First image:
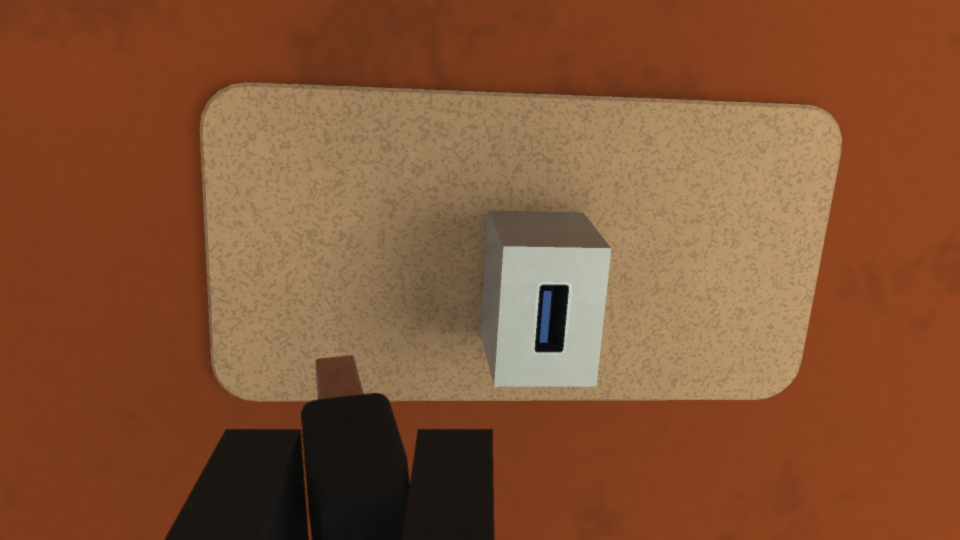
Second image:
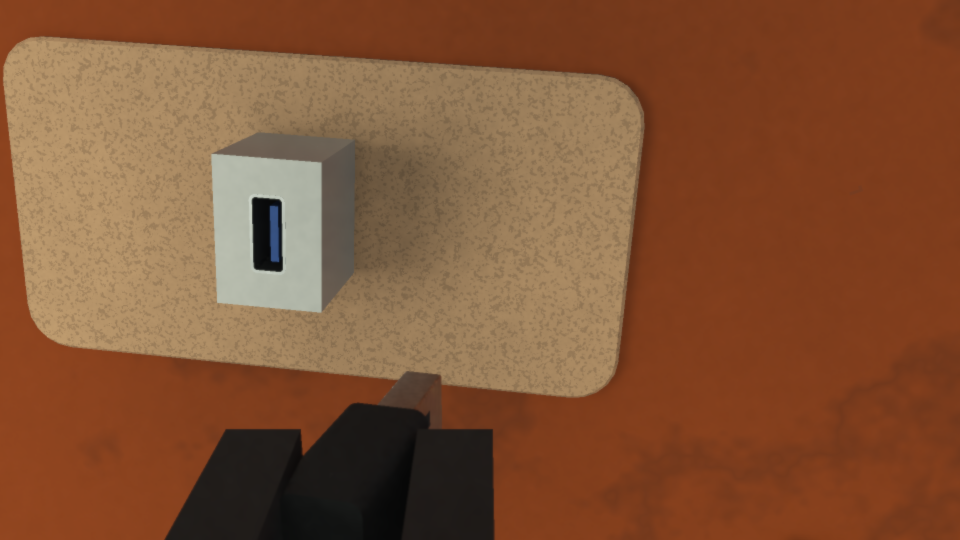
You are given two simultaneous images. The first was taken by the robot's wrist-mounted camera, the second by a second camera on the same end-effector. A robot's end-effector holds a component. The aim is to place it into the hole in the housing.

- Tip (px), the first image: (337, 401)
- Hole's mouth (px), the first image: (551, 318)
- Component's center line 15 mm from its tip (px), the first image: (351, 470)
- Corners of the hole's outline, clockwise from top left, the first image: (539, 284), (569, 284), (563, 352), (534, 352)
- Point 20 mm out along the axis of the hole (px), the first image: (575, 370)
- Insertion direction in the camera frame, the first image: [-0.11, -0.34, 0.93]
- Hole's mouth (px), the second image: (267, 234)
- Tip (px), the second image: (424, 418)
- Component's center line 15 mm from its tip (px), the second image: (379, 480)
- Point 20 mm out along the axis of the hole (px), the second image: (220, 271)
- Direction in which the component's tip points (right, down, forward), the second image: [0.25, -0.28, 0.93]
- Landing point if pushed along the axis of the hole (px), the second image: (471, 296)
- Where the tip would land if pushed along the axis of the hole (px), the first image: (347, 275)
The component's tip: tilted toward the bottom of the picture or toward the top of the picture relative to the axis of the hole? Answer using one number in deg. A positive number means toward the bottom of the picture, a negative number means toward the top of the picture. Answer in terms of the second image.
+1.1
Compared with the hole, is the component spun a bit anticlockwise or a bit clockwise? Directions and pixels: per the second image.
anticlockwise
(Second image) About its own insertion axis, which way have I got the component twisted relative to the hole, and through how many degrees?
Counterclockwise, through 3.2 degrees.
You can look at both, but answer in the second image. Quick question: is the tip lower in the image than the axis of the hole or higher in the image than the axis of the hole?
Lower
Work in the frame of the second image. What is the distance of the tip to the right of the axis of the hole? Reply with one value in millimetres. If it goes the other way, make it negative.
+34.1
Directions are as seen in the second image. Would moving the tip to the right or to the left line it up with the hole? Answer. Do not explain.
Left
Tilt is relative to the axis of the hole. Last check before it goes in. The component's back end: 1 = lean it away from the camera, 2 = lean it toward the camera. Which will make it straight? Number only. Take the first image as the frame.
2
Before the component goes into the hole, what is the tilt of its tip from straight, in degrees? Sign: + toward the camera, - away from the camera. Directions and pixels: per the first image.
+2.5°
